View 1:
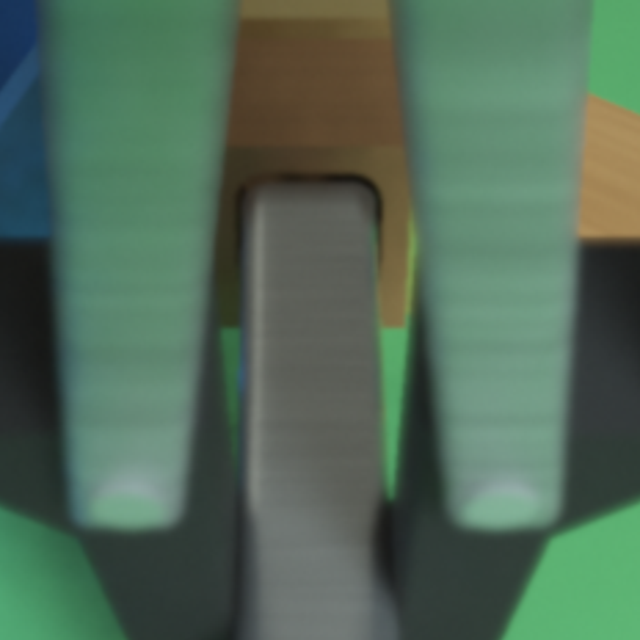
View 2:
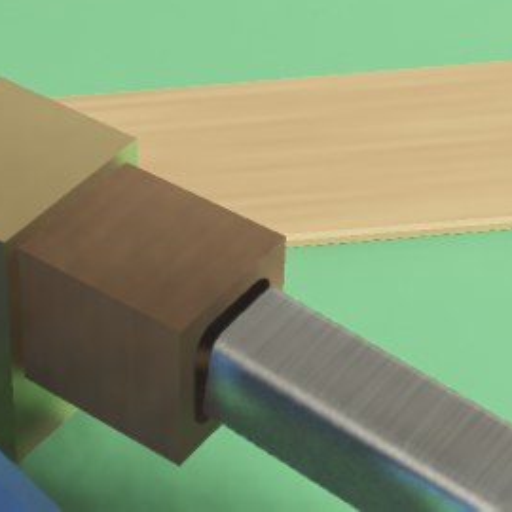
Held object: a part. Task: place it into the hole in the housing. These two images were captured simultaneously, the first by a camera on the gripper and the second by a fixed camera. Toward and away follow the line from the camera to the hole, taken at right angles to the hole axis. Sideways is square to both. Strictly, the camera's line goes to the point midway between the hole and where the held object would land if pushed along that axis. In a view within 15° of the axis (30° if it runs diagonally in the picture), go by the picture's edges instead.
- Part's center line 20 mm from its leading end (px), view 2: (400, 446)
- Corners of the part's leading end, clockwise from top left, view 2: (212, 341), (278, 278), (264, 358), (200, 421)
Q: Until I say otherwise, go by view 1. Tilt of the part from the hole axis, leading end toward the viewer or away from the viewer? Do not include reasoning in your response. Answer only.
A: Toward
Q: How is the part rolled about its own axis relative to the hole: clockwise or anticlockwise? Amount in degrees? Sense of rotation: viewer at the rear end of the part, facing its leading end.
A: 0°
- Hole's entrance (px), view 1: (308, 241)
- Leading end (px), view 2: (239, 350)
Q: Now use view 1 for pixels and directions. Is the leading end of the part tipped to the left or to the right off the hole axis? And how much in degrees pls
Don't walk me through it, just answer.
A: 1° left
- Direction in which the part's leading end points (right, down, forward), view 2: [-0.75, -0.40, 0.52]
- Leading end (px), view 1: (309, 240)
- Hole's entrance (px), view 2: (232, 351)
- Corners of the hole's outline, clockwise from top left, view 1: (232, 172), (384, 172), (379, 306), (238, 306)
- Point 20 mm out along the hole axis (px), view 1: (308, 360)
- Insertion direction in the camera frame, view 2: [-0.74, -0.32, 0.59]
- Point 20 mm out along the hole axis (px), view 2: (393, 434)
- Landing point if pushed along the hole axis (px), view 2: (233, 346)
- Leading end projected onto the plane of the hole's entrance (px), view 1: (309, 235)
